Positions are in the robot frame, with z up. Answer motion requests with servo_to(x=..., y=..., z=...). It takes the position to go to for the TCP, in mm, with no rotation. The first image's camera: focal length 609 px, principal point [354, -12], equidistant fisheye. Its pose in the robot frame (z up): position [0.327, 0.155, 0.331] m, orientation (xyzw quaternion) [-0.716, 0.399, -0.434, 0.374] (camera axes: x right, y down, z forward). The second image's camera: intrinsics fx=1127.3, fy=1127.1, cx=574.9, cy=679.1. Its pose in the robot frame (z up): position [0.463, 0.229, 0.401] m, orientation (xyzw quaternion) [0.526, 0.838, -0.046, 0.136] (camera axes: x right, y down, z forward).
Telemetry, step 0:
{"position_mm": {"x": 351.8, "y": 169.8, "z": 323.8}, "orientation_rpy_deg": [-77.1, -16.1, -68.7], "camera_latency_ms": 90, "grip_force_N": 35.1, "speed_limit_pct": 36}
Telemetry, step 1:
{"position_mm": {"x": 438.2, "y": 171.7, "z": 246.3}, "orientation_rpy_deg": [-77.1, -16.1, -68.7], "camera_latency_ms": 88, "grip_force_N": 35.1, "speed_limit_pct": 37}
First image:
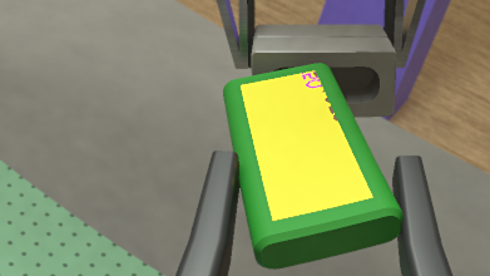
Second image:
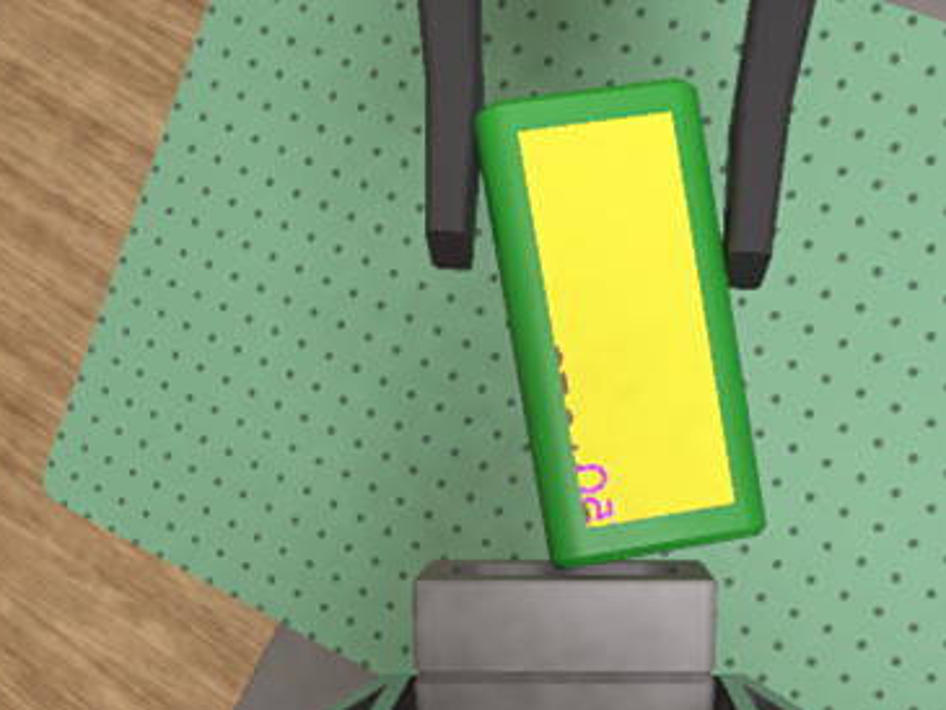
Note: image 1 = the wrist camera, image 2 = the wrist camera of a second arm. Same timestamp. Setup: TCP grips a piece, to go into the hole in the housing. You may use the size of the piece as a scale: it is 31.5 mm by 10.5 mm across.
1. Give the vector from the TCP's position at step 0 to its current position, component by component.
{"x": 86.4, "y": 1.9, "z": -77.5}
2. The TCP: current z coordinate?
246.3 mm
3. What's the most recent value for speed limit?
37%
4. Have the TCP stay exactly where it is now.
servo_to(x=438.2, y=171.7, z=246.3)
